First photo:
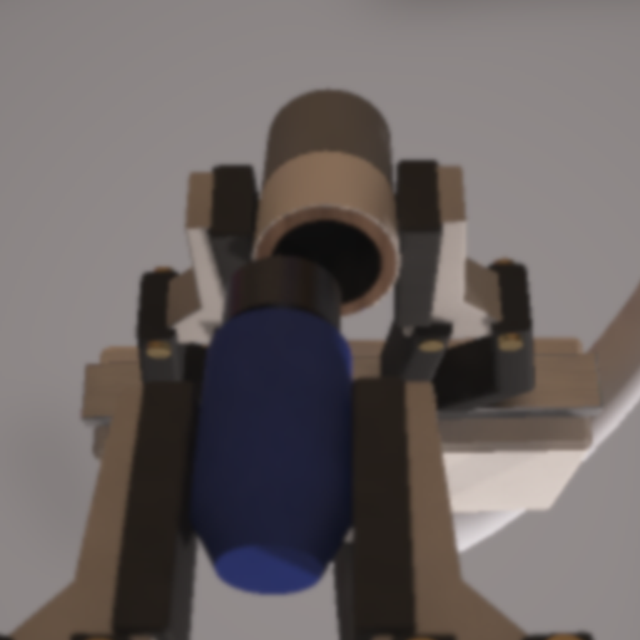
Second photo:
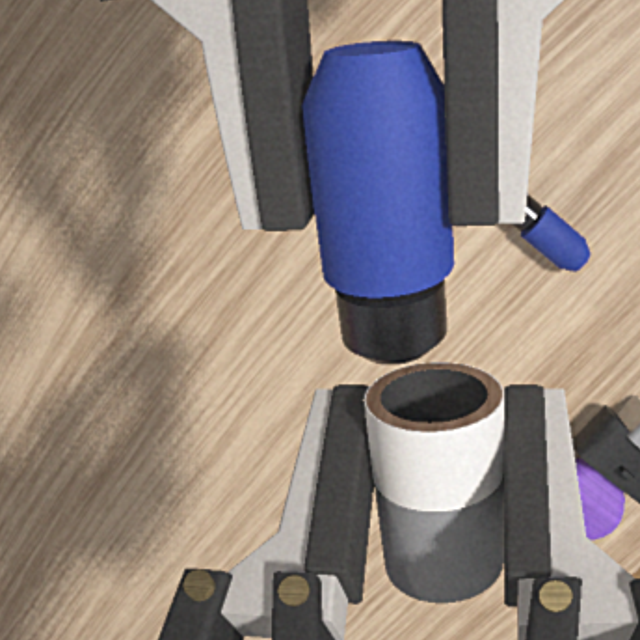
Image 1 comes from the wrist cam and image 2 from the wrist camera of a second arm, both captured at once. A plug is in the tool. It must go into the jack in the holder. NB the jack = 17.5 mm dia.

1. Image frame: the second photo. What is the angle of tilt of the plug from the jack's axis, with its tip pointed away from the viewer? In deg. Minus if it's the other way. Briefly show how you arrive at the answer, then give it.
Tip at (395, 344)
30 mm back along its center line: (380, 164)
If it were straight, that would be at (384, 158)
The difference has a component of 4.2 px toward the viewer
At about 1.35 px/mm, that's 4.2 / 1.35 = 3.1 mm
Its tail end leans asin(3.1 / 30) = 6° that way, so its tip points away from the viewer
Answer: 6
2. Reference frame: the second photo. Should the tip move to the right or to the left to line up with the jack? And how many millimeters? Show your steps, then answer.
Tip at (395, 344), jack at (434, 394)
Gap along the axis ≈ 7.8 mm
Pushed straight in, it lands at (398, 386)
Its miss has a component of 34.6 px to the left
Scale that way ≈ 6.1 px/mm
Offset = 34.6 / 6.1 = 5.7 mm
Answer: right, 5.7 mm
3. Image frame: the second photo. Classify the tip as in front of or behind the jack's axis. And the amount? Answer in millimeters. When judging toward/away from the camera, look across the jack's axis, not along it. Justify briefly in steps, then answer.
The second photo: tip at (395, 344), jack at (434, 394)
The first photo: tip at (283, 285), jack at (326, 264)
Let g be the gap along the axis, d the offset away from the second photo's camera, and s the offset to the right in the second photo
s ≈ -5.7 mm
In the second photo it looks 8.3 mm out along the axis: 0.87 g + 0.5 d + 0.01 s = 8.3
In the first photo it looks 3.1 mm out along the axis: 0.62 g - 0.77 d - 0.15 s = 3.1
Solving: g = 7.7 mm, d = 3.3 mm
Answer: behind, 3.3 mm
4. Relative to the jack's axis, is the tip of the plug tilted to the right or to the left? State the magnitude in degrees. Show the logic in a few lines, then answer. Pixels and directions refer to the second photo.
Tip at (395, 344)
30 mm back along its center line: (380, 164)
If it were straight, that would be at (384, 158)
The difference has a component of 3.8 px to the left
At about 6.97 px/mm, that's 3.8 / 6.97 = 0.5 mm
Its tail end leans asin(0.5 / 30) = 1° that way, so its tip points to the right
Answer: right, 1°
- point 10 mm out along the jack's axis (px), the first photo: (325, 306)
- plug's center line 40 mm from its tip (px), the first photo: (271, 521)
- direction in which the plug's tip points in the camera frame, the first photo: [-0.02, -0.81, 0.59]
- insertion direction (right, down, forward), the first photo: [-0.02, -0.74, 0.67]
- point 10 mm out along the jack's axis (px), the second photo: (431, 338)
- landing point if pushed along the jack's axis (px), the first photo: (285, 252)
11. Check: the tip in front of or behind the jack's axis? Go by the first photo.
in front
